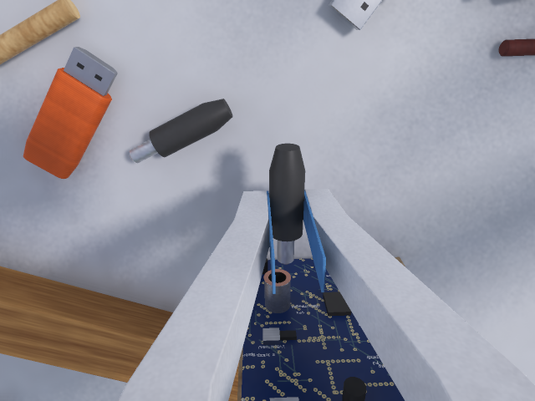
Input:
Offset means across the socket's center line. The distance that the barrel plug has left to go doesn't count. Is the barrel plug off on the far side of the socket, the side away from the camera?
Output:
No
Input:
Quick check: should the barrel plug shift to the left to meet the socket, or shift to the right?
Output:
It should shift to the left.
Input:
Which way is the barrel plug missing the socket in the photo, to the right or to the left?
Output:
It's missing it to the right.
